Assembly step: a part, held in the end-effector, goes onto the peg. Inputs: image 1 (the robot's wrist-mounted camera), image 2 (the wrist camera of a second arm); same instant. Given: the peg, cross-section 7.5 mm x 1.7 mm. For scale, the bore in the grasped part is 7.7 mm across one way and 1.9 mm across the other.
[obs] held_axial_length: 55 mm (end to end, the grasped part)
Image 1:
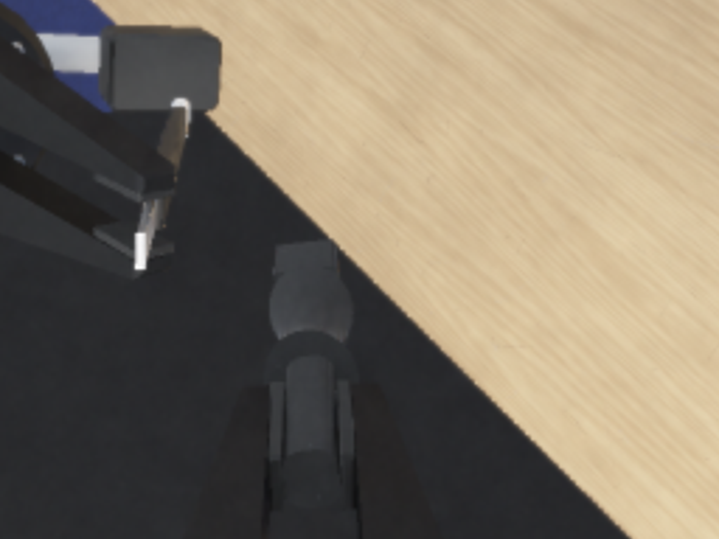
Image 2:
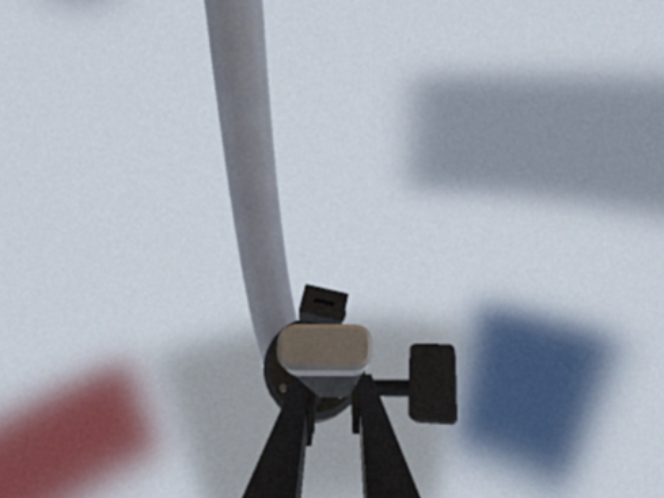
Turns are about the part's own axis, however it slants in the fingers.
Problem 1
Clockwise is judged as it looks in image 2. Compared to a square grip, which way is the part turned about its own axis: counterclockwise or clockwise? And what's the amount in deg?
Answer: clockwise, 6°
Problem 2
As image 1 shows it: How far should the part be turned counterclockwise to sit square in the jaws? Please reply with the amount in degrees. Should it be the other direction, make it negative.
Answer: -6
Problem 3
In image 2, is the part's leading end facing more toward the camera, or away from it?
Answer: toward
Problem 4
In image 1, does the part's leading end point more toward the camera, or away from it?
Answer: away
